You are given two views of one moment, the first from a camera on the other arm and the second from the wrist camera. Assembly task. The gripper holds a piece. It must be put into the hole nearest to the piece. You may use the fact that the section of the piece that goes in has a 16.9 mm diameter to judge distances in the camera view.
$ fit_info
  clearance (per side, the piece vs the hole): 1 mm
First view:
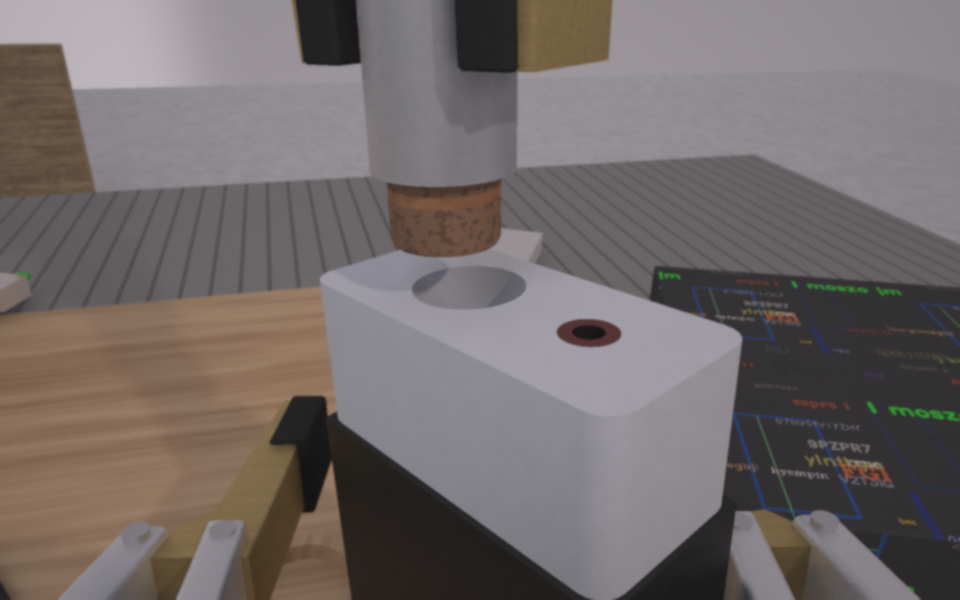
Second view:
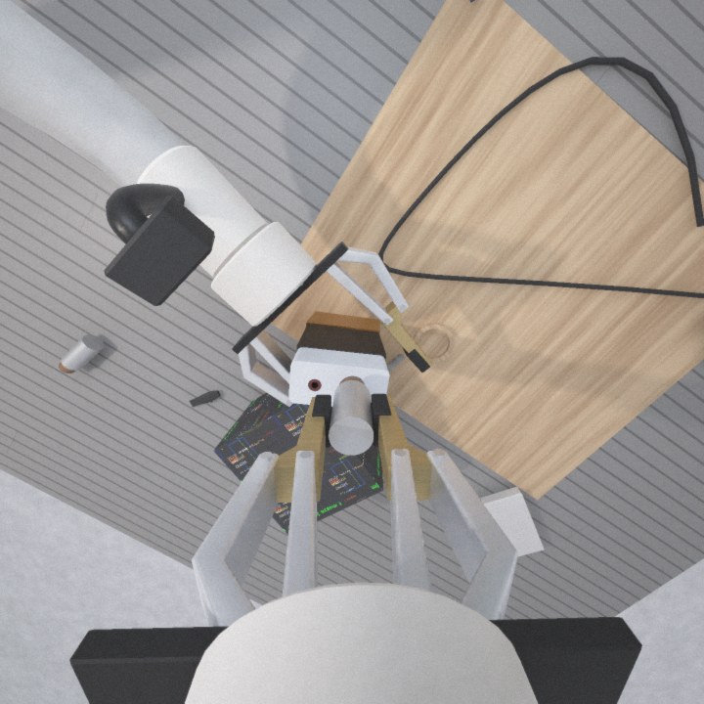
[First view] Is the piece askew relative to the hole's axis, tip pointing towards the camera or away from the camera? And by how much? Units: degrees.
away, 1°
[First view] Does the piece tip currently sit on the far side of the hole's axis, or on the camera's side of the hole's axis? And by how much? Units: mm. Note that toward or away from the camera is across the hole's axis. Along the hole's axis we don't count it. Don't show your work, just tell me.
camera's side, 3.7 mm
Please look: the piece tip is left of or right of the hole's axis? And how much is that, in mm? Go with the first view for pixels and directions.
left, 3.3 mm
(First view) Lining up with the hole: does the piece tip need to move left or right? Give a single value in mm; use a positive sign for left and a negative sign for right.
-3.3
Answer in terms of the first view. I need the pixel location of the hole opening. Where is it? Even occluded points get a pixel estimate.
(469, 286)
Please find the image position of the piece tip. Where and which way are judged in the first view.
(446, 239)
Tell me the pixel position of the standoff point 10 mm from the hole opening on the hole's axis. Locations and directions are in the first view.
(466, 227)
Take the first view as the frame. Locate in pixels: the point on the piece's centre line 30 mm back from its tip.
(438, 30)
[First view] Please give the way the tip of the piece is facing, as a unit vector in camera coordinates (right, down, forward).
[0.02, 0.91, 0.41]
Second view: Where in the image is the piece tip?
(352, 388)
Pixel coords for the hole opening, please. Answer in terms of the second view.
(352, 389)
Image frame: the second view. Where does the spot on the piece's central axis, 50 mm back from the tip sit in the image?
(351, 433)
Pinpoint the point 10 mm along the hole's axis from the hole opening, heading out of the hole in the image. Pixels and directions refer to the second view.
(352, 395)
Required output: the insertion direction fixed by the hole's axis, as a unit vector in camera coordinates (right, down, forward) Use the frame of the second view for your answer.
[-0.01, -0.33, 0.94]
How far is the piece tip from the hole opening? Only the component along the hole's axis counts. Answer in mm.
9.5 mm
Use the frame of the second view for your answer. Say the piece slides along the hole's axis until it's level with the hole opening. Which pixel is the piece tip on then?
(352, 382)
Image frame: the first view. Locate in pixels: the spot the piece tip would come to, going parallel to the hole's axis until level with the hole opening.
(449, 295)
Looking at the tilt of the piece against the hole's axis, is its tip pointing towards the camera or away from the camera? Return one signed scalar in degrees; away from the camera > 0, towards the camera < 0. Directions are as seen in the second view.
0
